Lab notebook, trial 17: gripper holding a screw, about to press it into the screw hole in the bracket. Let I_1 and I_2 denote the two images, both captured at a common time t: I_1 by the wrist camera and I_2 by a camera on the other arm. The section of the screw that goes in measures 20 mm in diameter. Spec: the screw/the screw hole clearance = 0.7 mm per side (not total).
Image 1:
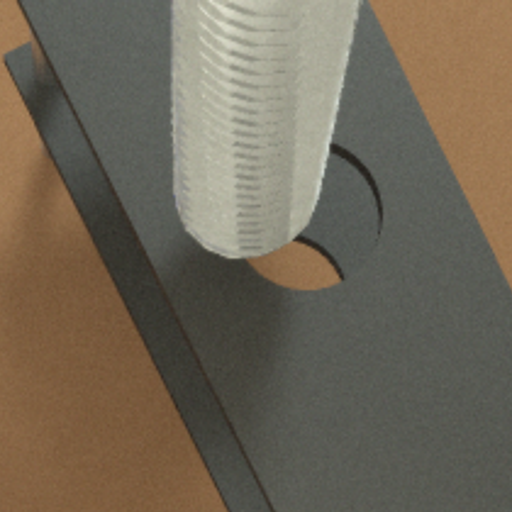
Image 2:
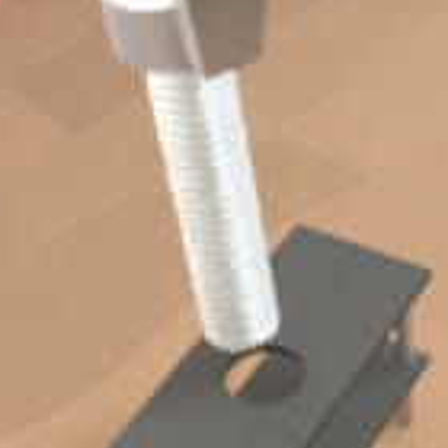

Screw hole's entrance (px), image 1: [306, 214]
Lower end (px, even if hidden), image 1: [245, 186]
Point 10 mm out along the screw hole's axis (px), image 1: [315, 185]
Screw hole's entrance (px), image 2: [265, 374]
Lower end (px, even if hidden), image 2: [241, 325]
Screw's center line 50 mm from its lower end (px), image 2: [210, 176]
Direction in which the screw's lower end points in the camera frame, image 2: [0.10, 0.70, 0.71]
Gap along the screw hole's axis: 10 mm
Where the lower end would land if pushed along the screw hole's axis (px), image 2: [244, 353]
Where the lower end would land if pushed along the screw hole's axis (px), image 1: [239, 217]
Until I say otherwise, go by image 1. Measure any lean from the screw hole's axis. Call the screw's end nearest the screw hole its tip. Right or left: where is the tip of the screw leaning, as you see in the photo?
right
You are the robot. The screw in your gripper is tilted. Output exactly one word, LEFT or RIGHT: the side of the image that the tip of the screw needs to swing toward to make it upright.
LEFT
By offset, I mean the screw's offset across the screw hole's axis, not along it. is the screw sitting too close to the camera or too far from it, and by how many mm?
too close to the camera, 3 mm
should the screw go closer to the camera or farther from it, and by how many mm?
farther from the camera, 3 mm
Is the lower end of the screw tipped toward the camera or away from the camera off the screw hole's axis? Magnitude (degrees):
Away, 3 degrees
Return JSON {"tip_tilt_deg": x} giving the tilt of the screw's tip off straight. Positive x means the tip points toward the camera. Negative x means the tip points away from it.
{"tip_tilt_deg": -3}
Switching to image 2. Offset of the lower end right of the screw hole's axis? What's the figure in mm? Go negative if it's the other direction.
-5
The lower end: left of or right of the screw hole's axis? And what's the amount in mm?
Left, 5 mm
